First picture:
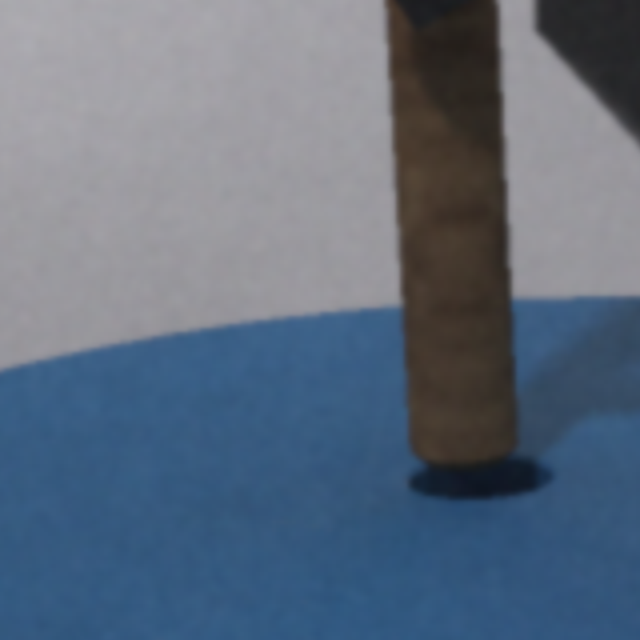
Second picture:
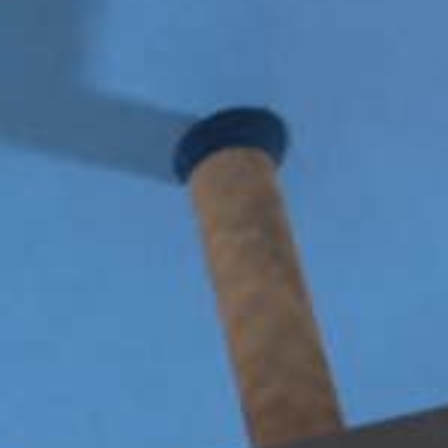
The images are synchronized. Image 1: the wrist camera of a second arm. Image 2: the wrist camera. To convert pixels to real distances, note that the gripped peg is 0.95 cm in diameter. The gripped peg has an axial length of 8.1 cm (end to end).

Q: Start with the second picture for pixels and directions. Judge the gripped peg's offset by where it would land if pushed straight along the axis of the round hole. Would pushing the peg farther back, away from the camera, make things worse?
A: Yes
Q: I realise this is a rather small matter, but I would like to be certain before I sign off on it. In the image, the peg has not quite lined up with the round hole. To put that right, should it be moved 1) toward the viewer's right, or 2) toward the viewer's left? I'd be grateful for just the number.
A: 1
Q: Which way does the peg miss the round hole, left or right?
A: left
